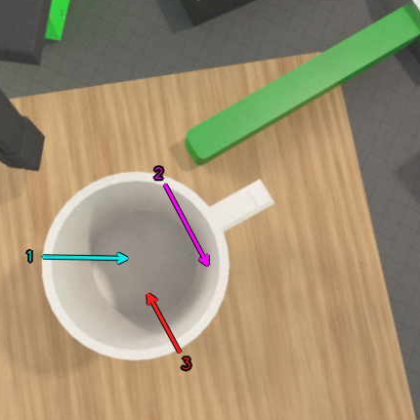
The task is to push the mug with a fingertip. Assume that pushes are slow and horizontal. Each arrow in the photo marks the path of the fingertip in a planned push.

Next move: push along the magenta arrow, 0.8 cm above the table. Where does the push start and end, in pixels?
From [165, 185] to [207, 264]

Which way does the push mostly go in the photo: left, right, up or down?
down

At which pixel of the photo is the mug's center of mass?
[152, 257]

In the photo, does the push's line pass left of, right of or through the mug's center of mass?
Right of it

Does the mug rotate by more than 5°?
Yes
